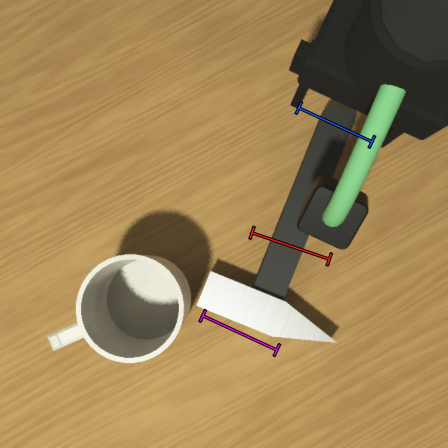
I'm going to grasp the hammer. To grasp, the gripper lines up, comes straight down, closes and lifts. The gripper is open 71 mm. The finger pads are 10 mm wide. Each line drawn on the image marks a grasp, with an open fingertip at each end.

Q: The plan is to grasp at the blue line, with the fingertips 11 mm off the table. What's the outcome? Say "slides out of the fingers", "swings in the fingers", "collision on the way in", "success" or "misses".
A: swings in the fingers
